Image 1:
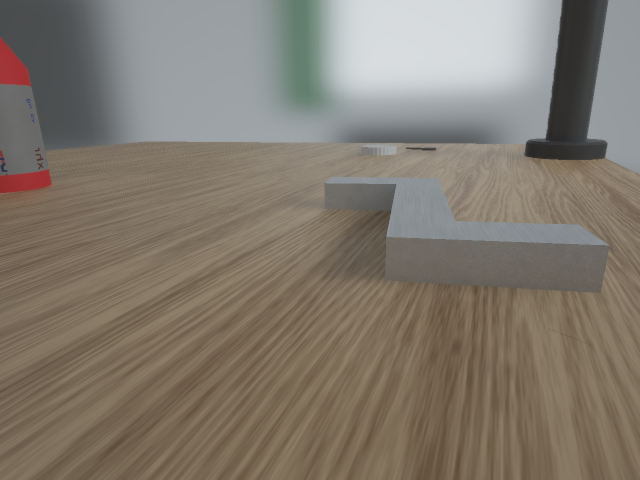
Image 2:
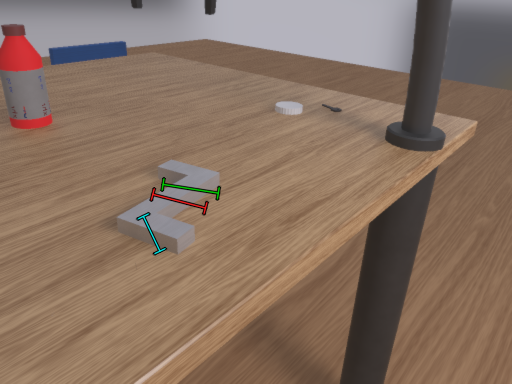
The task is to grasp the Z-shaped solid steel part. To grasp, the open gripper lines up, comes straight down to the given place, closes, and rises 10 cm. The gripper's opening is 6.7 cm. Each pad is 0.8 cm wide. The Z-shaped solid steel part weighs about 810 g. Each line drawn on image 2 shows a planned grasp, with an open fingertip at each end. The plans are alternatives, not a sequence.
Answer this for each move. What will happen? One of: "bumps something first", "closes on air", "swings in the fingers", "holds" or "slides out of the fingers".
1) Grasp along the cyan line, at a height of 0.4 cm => bumps something first
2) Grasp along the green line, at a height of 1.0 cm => swings in the fingers
